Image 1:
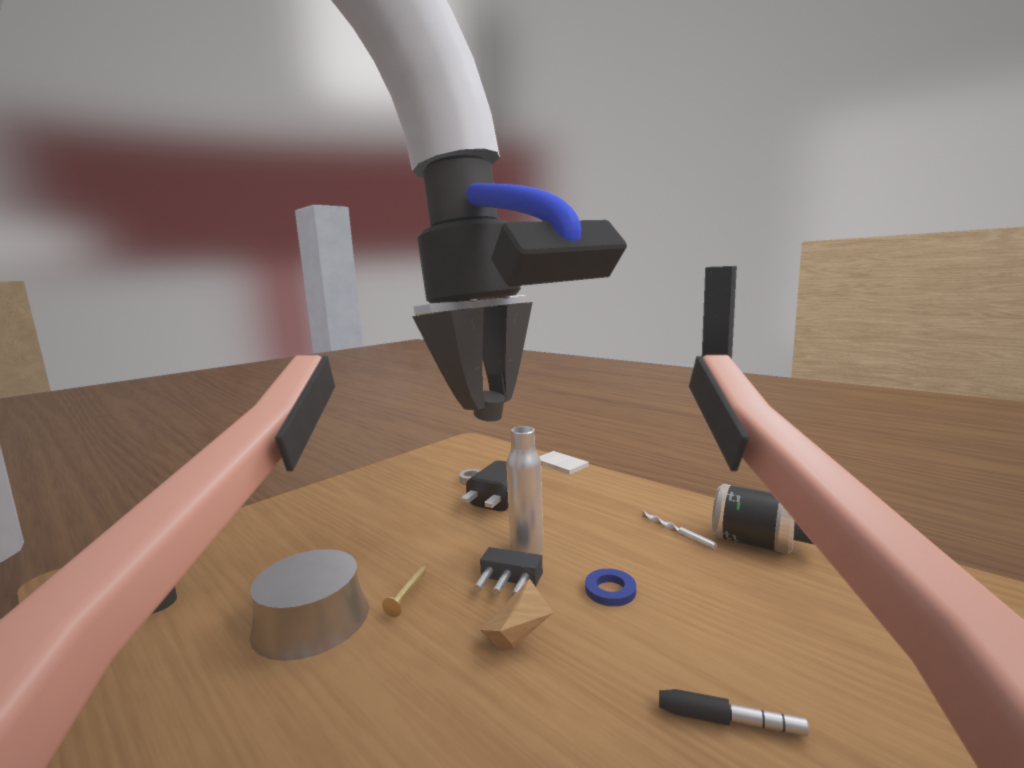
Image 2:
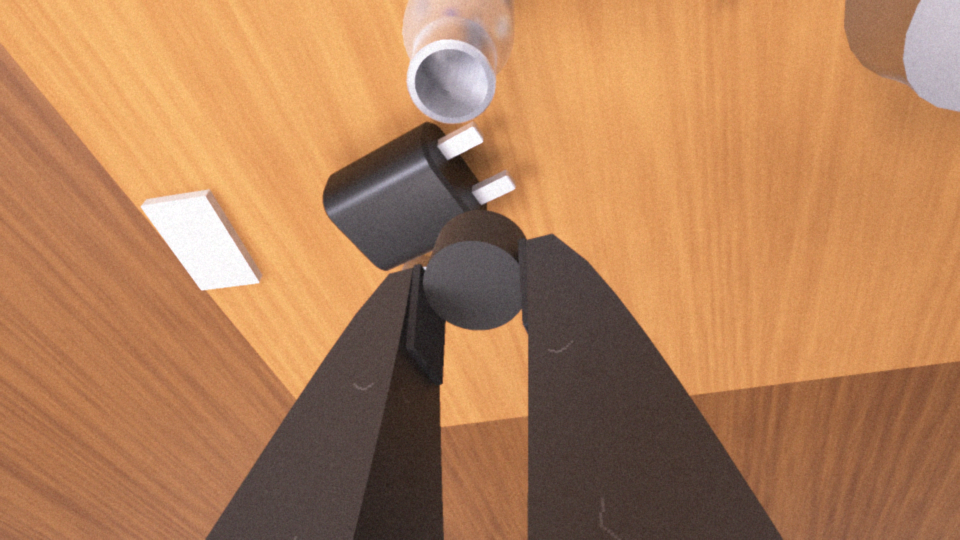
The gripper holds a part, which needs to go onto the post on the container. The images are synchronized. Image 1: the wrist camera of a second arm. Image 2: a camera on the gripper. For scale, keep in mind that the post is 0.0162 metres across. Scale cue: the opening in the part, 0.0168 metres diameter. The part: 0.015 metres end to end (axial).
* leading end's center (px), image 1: (487, 415)
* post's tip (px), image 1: (522, 429)
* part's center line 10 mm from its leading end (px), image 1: (489, 402)
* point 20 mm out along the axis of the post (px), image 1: (521, 400)
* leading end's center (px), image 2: (482, 252)
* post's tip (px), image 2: (451, 84)
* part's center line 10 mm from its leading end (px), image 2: (477, 275)
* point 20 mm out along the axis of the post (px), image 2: (442, 143)
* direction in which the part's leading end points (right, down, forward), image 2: [0.11, -0.49, 0.86]
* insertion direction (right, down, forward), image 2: [0.03, -0.68, 0.73]
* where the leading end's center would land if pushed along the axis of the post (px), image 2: (483, 245)
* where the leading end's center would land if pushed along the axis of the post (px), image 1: (487, 418)
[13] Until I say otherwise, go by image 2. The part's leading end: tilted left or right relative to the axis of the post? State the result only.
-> right
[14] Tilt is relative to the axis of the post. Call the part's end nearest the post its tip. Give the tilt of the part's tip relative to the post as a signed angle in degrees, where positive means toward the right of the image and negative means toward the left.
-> +5.6°
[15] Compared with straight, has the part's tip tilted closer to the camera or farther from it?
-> Farther from the camera.
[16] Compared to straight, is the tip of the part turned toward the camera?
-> No
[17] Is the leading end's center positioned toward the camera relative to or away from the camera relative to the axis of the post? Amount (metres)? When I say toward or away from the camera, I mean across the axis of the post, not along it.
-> away, 0.037 m
